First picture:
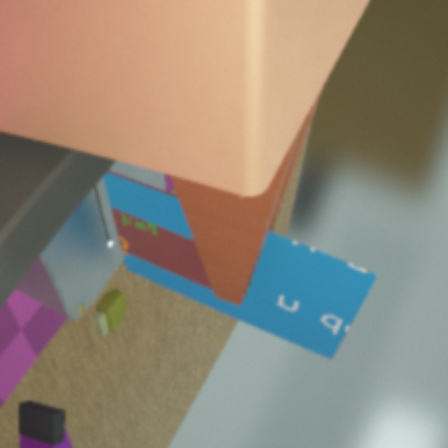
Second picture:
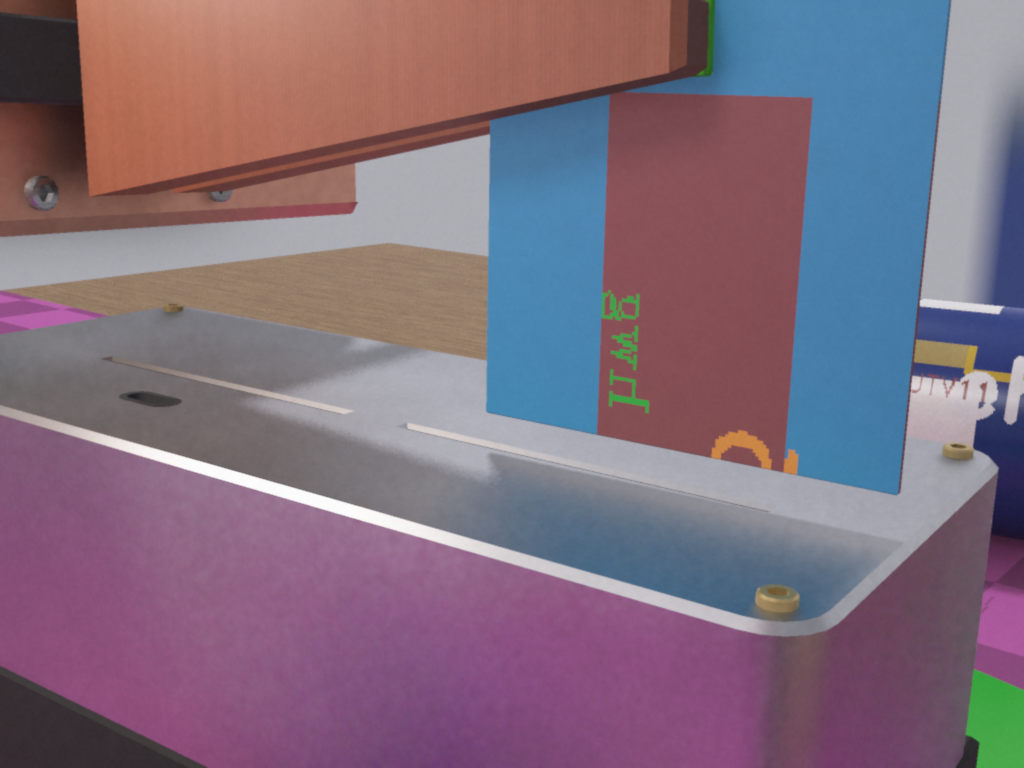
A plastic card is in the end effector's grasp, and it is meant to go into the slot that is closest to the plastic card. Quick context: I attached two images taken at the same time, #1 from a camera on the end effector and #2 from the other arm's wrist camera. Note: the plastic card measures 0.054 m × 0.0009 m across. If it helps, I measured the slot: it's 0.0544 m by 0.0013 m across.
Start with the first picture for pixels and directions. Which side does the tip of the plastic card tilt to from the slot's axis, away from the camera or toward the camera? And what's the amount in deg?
0°
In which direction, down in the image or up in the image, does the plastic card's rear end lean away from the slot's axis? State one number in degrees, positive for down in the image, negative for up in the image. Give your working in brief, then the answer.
Tip at (115, 225)
50 mm back along its center line: (245, 280)
If it were straight, that would be at (246, 278)
The difference has a component of 1.5 px down in the image
At about 3.16 px/mm, that's 1.5 / 3.16 = 0.5 mm
Its rear end leans asin(0.5 / 50) = 1° that way, so its tip points up in the image
Answer: 1
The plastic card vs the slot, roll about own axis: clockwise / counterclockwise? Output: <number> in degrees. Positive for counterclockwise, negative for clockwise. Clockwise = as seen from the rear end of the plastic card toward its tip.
2
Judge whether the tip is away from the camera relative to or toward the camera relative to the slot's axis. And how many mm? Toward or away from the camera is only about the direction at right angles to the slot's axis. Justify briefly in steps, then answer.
The first picture: tip at (115, 225), slot at (97, 191)
The second picture: tip at (673, 449), slot at (568, 462)
Let g be the gap along the axis, d the offset away from the first picture's camera, and s the offset downward in the first picture
s ≈ 8.3 mm
In the first picture it looks 10.1 mm out along the axis: 0.85 g + 0.52 d - 0.02 s = 10.1
In the second picture it looks 12.5 mm across the axis (right is positive): 1.0 d + 0.05 s = 12.5
Solving: g = 4.7 mm, d = 12.1 mm
Answer: 12.1 mm away
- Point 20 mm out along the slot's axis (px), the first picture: (148, 210)
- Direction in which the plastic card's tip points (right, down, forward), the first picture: [-0.90, -0.37, 0.21]
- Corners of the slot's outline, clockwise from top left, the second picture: (407, 427), (413, 425), (762, 504), (757, 507)
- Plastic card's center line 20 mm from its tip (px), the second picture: (682, 284)
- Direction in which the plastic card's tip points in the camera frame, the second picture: [-0.02, 0.97, 0.25]
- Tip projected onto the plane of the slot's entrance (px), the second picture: (671, 485)
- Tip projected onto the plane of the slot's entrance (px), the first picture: (105, 221)
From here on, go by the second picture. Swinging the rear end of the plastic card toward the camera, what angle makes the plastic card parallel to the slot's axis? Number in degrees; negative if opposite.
-1
